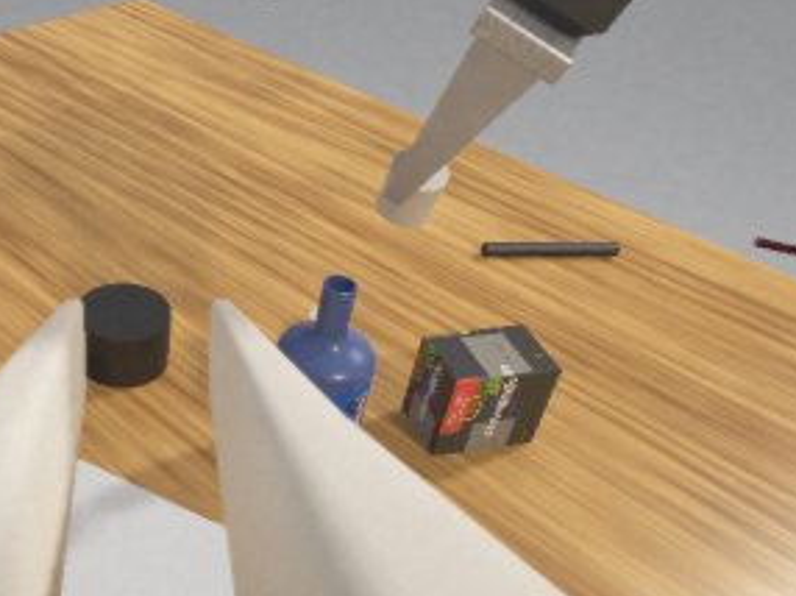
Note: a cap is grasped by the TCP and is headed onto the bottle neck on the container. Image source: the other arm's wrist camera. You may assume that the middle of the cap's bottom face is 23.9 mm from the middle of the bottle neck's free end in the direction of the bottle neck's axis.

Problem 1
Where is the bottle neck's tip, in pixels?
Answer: [340, 284]

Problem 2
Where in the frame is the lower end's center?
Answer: [402, 207]

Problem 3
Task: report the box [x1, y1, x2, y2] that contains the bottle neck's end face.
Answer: [323, 274, 358, 294]

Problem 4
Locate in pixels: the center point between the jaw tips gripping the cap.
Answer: [402, 182]

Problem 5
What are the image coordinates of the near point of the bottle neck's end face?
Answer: [338, 294]

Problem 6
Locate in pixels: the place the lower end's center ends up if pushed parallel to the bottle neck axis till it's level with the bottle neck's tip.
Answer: [385, 273]

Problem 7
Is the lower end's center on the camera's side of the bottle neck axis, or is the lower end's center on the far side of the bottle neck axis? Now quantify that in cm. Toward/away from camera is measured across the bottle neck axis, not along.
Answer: far side, 1.09 cm

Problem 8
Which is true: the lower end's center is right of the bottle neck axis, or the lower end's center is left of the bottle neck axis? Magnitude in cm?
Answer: right, 1.26 cm

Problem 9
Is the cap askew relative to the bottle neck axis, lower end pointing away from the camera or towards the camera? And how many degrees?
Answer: away, 17°

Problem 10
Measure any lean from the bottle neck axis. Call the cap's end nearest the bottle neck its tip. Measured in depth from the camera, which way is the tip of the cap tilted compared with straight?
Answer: Away from the camera

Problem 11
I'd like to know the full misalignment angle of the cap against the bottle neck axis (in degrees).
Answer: 19°
